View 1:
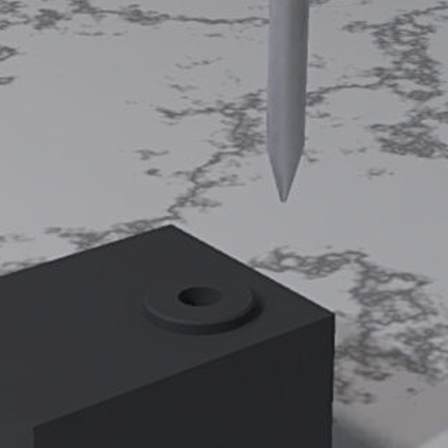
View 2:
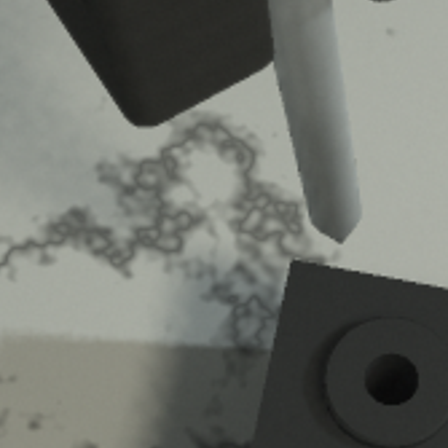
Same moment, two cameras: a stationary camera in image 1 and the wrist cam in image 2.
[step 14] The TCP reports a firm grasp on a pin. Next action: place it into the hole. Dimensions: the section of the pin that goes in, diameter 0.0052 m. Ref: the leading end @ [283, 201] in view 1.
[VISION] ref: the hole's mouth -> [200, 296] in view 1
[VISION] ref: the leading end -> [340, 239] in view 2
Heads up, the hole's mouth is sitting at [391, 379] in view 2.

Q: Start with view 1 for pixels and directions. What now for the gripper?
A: Tilt the pin's top 5° toward the camera, pivoting on its leading end. Shift the pin 11.2 mm left and 2.1 mm away from the camera. Then slide it straight in.
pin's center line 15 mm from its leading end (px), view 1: [286, 94]
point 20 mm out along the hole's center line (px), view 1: [200, 163]
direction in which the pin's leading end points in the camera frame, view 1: [-0.06, 0.96, 0.28]
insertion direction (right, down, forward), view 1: [-0.06, 0.93, 0.36]
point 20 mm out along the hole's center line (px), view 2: [399, 314]
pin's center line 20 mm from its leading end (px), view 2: [325, 159]
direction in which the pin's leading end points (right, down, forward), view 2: [0.01, 0.18, 0.98]
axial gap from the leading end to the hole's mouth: 15.4 mm
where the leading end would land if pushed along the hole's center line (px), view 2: [339, 296]
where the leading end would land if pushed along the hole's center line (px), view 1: [281, 303]
